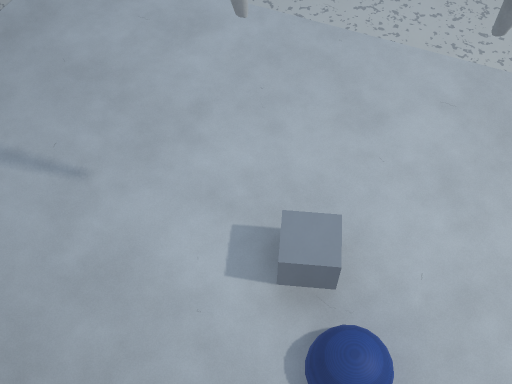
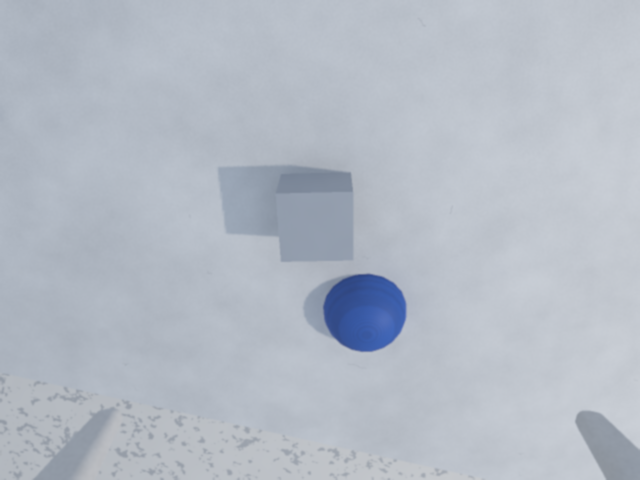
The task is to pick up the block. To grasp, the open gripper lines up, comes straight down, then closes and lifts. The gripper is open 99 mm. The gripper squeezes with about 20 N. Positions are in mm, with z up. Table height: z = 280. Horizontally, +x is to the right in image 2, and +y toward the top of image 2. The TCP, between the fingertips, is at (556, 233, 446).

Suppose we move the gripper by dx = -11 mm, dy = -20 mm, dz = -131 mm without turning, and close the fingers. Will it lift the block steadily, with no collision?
No.
